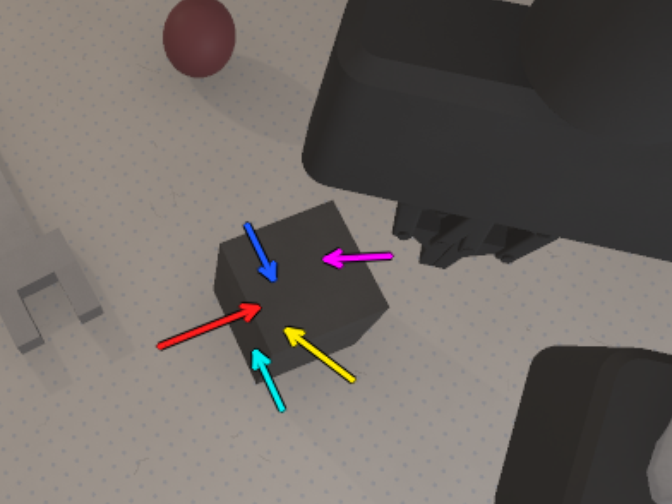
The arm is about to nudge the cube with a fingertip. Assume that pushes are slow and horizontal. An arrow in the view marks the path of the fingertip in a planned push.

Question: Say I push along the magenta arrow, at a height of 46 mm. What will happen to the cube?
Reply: It slides, and turns counterclockwise by about 30° (seen from above).
